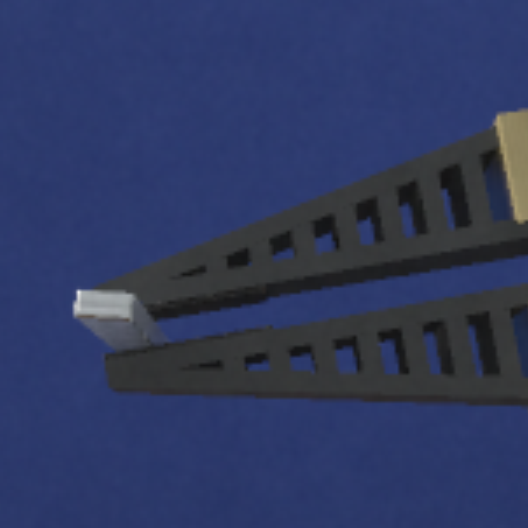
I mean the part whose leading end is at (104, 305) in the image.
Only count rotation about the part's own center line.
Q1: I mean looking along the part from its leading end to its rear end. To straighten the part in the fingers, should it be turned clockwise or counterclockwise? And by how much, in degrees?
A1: counterclockwise, 14°
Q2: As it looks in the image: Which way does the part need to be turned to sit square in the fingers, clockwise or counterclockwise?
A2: counterclockwise
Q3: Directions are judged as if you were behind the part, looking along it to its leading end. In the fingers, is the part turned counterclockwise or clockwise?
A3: counterclockwise
